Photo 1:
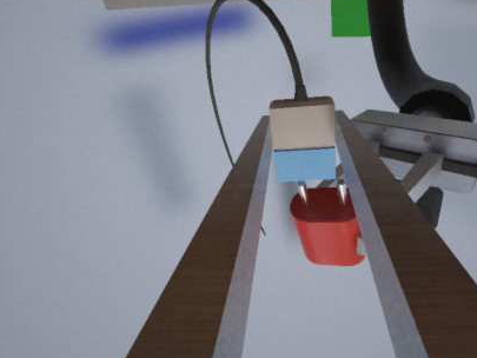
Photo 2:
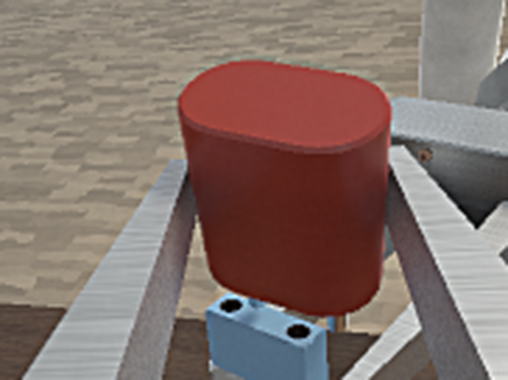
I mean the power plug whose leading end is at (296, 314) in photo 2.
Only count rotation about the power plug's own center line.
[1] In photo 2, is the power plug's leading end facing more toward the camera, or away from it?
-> away
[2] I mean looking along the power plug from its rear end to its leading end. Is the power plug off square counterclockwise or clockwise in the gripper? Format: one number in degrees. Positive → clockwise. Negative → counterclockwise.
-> 25
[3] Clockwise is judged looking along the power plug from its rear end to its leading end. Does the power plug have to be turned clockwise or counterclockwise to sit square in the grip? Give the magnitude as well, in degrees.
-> counterclockwise, 25°
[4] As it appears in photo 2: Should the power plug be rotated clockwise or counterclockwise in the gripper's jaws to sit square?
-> counterclockwise
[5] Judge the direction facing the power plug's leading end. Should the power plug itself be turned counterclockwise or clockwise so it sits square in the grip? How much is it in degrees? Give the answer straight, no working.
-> clockwise, 25°
